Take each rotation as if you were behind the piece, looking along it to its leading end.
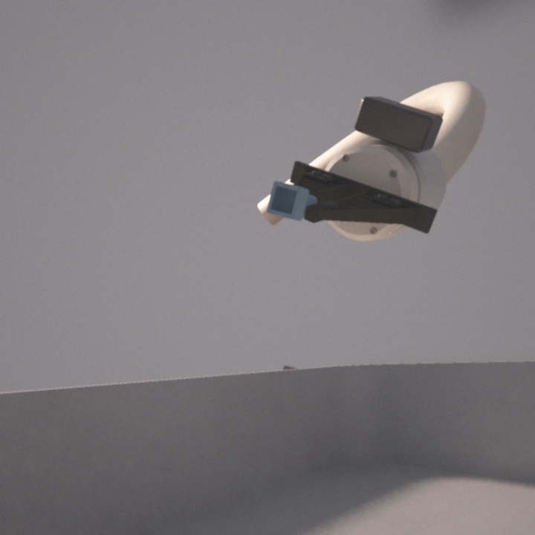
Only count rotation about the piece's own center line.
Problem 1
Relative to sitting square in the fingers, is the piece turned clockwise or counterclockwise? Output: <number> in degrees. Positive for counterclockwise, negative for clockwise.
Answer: -7.1
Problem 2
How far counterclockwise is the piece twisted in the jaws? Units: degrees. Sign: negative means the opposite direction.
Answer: -7.1
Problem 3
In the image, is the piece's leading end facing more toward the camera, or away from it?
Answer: Toward
